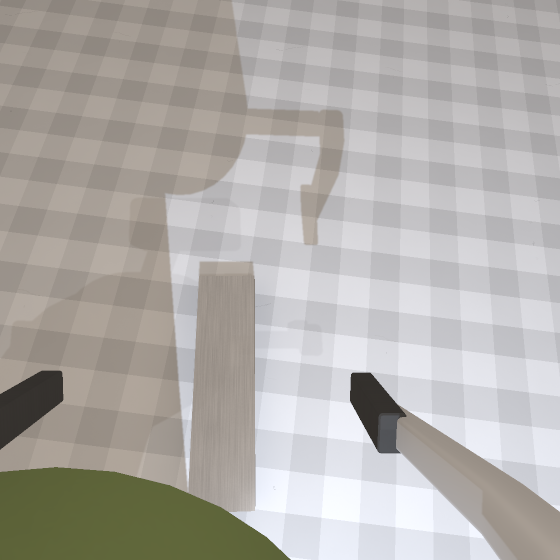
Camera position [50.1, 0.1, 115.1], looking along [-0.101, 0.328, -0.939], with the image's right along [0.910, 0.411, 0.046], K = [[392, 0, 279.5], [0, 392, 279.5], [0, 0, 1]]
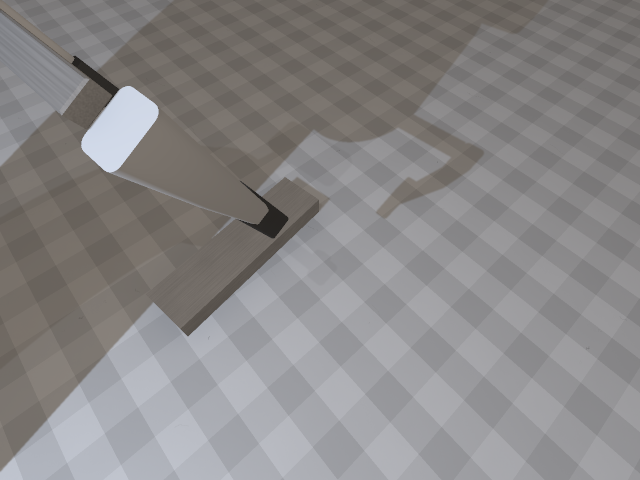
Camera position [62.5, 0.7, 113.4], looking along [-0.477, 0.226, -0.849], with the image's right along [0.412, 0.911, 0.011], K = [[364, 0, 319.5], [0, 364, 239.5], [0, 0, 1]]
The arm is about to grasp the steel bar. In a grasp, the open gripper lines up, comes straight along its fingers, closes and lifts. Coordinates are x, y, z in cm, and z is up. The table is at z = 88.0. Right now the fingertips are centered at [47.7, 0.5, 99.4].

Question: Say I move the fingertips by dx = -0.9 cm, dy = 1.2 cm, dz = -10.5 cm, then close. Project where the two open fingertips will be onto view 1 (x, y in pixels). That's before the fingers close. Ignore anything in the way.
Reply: [139, 376] and [308, 377]

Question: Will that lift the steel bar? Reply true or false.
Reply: true

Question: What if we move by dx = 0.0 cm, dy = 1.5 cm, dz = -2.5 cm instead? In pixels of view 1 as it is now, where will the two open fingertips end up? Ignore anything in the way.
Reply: [110, 358] and [350, 360]

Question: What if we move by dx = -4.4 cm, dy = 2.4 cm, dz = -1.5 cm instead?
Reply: [27, 295] and [272, 298]

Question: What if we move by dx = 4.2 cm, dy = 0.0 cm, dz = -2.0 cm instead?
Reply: [172, 433] and [431, 433]

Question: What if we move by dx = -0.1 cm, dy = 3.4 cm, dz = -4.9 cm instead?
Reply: [144, 332] and [351, 335]
